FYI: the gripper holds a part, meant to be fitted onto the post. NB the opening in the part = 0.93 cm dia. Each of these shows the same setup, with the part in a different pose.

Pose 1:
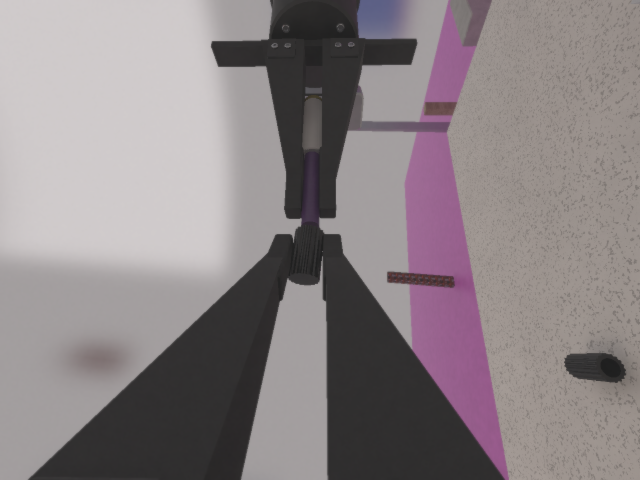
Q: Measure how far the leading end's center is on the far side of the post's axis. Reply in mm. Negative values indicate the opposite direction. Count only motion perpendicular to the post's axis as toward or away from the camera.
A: -2
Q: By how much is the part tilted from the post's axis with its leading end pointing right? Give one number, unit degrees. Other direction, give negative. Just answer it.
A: +5
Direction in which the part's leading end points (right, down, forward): [0.10, -0.86, 0.50]

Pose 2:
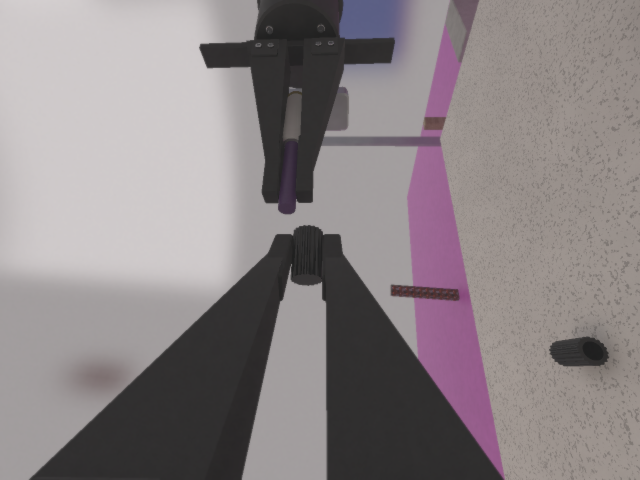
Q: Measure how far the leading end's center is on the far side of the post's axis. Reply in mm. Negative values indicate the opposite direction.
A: -1
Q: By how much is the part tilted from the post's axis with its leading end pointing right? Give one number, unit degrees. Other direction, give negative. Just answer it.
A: -1
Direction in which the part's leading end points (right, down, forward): [0.01, -0.87, 0.49]

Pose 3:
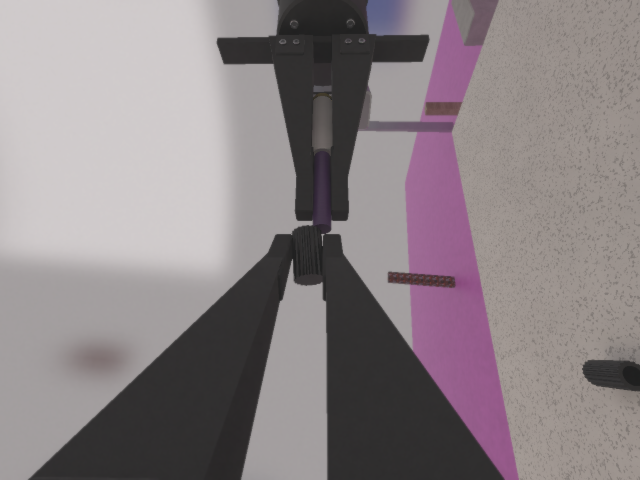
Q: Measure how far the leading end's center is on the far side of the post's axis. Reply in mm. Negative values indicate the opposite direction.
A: +2
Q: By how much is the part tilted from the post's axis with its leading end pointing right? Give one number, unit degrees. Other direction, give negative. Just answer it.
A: -5
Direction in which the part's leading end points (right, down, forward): [-0.08, -0.88, 0.48]

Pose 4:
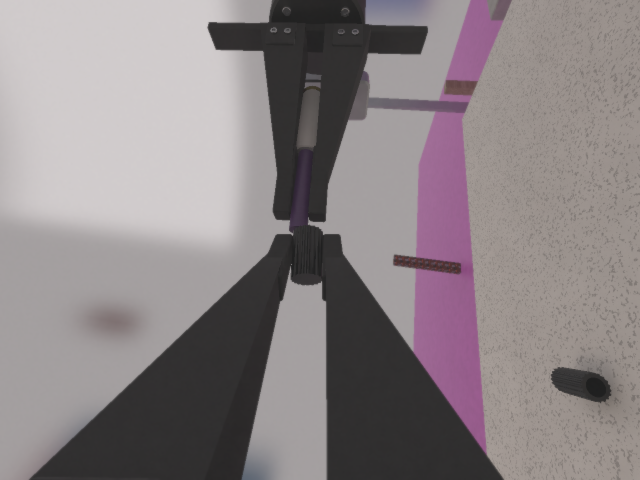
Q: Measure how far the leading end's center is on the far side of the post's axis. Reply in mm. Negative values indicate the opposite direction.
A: -1
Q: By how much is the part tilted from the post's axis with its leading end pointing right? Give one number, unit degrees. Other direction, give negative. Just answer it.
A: -3
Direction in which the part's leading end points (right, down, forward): [0.01, -0.86, 0.50]

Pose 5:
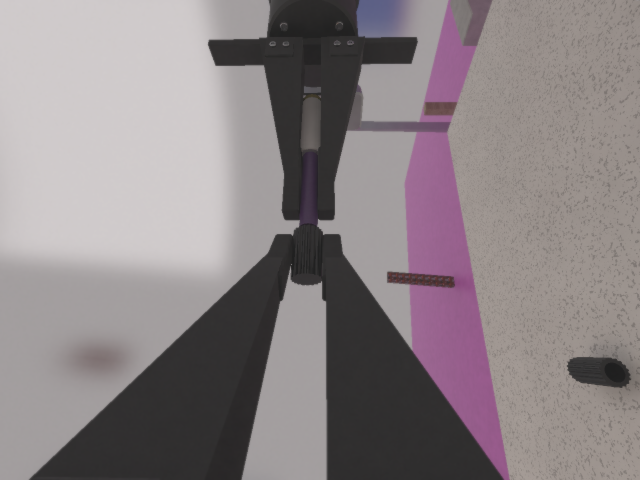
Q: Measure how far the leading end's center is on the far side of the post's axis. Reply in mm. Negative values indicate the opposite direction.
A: 0
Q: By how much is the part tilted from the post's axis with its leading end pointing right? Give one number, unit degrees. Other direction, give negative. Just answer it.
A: 0
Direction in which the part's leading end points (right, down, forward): [0.01, -0.86, 0.50]

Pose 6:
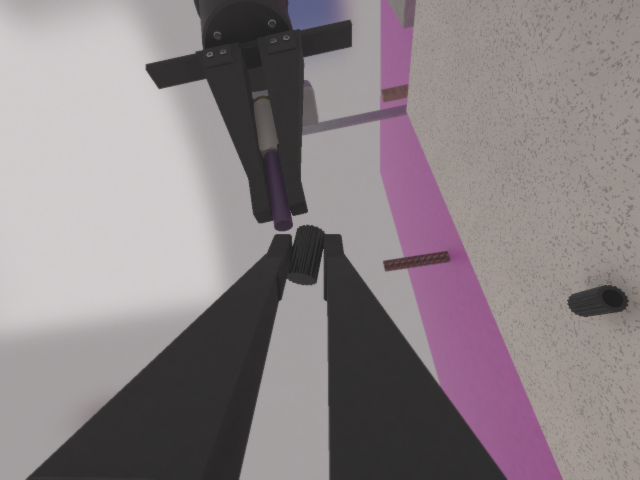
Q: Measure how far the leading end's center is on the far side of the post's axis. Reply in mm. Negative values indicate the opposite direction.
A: +3
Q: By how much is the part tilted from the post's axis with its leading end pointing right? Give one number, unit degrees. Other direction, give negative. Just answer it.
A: +22
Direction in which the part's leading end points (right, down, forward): [0.17, -0.86, 0.49]

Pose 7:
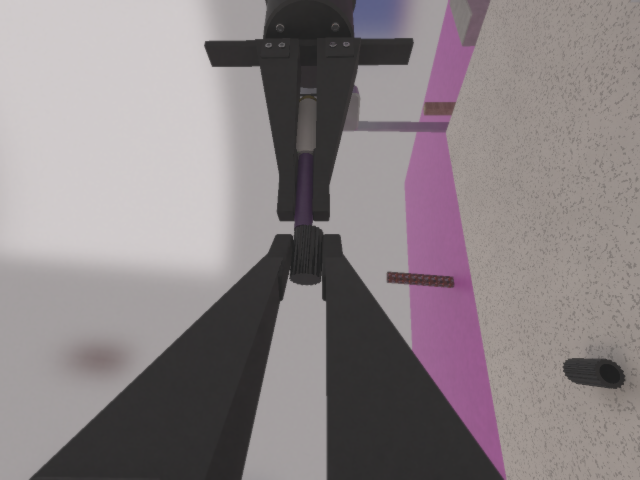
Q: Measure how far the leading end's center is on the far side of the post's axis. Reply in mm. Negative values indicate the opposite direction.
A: -1
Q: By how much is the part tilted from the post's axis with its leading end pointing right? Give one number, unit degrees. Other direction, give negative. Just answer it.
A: +2
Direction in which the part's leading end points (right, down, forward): [0.04, -0.86, 0.50]

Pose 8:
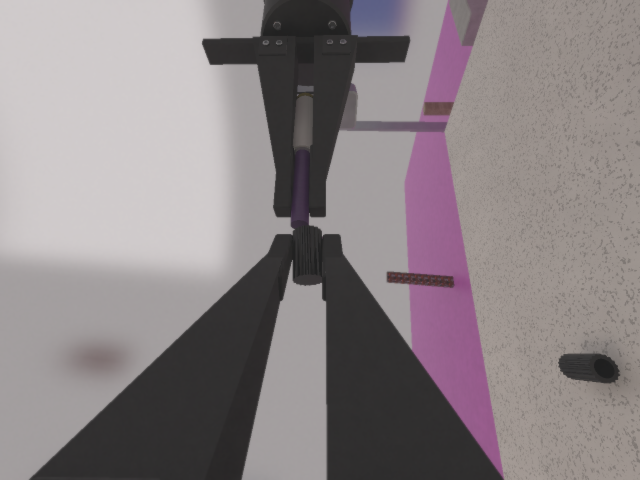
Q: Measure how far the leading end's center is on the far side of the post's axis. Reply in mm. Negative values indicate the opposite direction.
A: -1
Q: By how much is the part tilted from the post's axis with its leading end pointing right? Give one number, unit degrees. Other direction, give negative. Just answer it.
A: -3
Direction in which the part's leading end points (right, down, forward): [-0.05, -0.88, 0.47]
